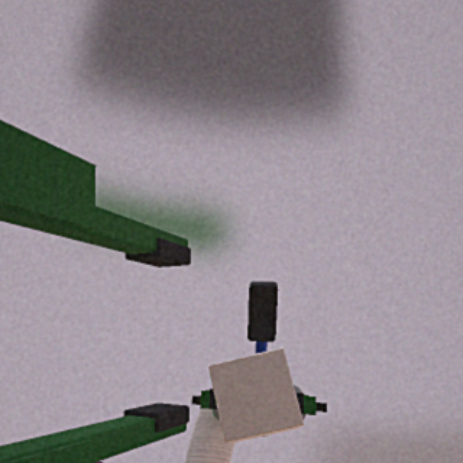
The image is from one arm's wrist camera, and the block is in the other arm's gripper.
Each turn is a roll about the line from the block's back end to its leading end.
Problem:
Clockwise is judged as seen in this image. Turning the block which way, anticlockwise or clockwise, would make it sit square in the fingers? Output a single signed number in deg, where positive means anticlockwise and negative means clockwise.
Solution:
-16

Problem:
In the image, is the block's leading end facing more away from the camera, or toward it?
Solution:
toward
